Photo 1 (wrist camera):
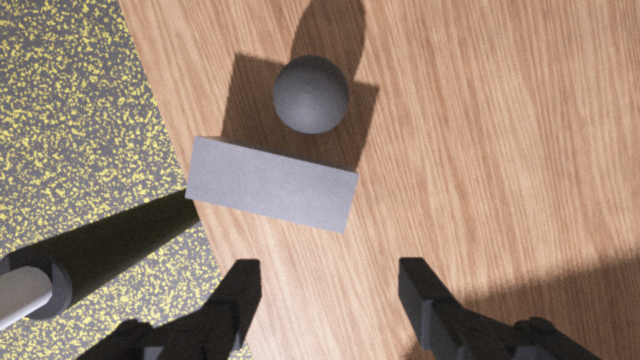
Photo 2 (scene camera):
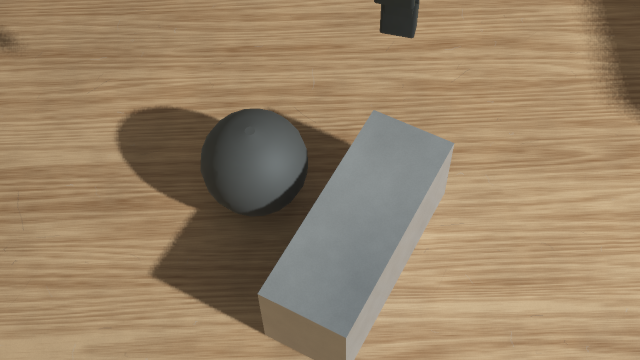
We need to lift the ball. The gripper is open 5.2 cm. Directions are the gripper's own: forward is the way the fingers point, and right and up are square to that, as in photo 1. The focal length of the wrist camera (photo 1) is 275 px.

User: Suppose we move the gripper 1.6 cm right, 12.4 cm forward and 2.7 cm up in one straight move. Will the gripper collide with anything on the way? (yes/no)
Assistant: no
